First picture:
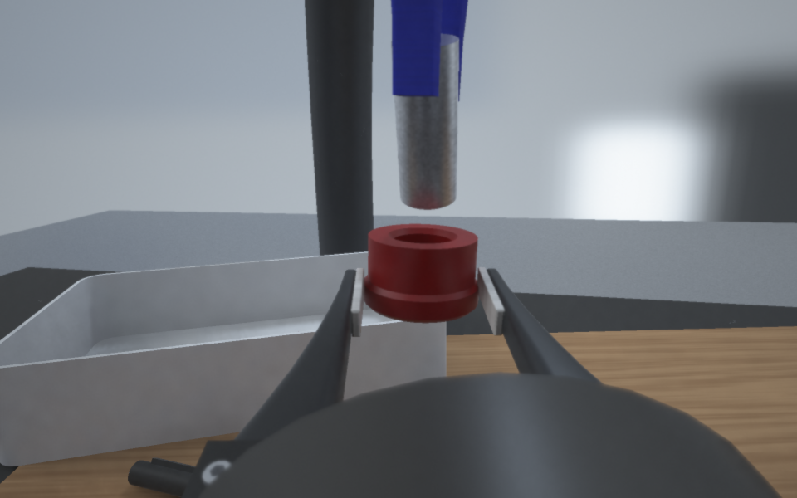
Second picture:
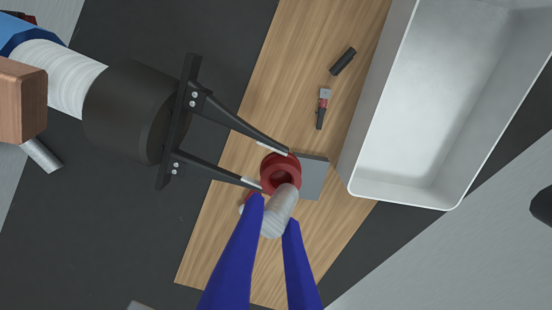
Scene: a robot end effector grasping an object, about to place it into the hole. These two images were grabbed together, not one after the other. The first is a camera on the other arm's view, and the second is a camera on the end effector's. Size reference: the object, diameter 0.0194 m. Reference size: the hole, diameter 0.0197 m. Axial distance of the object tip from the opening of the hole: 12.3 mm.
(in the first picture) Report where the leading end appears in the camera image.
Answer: x=428, y=195

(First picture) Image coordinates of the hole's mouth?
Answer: x=422, y=235

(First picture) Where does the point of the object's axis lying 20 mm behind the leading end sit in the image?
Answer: x=427, y=140

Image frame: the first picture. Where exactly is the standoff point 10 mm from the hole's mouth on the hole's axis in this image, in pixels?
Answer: x=423, y=205

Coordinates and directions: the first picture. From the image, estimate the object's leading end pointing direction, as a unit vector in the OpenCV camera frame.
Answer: [0.06, 0.83, 0.56]

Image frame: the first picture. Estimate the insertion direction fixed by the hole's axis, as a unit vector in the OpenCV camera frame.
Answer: [-0.02, 0.97, 0.26]

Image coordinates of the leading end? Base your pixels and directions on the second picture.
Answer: x=287, y=194

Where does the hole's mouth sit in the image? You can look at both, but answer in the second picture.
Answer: x=280, y=181

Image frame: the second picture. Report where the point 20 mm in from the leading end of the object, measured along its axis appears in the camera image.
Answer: x=281, y=204

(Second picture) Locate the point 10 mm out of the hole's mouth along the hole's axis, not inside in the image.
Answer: x=281, y=188

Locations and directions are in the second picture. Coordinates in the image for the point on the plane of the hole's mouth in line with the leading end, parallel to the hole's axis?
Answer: x=286, y=185

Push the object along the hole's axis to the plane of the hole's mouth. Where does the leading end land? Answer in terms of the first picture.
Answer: x=427, y=230

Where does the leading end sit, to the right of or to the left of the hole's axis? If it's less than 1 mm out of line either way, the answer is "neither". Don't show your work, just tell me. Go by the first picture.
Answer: right

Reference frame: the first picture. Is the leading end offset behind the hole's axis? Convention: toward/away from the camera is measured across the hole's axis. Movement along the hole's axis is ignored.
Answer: yes

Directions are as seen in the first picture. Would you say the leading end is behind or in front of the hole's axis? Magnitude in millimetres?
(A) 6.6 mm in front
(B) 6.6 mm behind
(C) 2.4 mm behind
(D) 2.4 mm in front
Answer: B

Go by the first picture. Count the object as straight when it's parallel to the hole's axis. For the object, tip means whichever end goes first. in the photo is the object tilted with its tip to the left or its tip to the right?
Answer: right

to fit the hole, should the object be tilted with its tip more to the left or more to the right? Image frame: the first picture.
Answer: left

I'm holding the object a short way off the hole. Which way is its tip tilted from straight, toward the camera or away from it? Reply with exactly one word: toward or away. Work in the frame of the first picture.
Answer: away

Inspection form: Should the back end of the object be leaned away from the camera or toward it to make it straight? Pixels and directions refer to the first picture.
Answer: The back end should be leaned 20° away from the camera.
